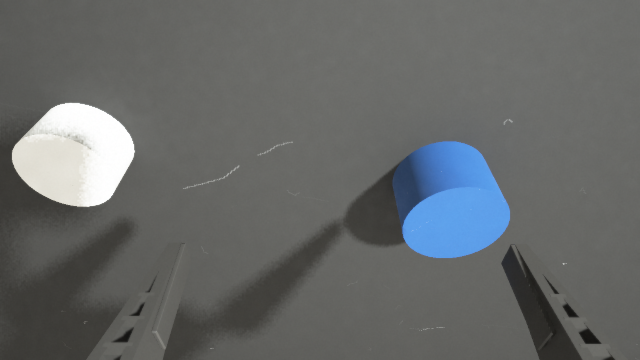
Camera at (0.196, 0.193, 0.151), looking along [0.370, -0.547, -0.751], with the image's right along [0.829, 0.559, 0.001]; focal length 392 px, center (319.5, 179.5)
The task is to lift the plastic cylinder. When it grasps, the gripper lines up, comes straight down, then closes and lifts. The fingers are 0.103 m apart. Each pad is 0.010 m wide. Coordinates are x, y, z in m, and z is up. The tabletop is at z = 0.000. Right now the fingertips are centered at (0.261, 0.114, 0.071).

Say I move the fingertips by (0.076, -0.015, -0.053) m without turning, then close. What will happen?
It slips out as the fingers close.

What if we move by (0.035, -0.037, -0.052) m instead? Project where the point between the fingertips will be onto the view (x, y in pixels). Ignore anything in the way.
(352, 233)

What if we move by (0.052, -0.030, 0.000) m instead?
(403, 334)
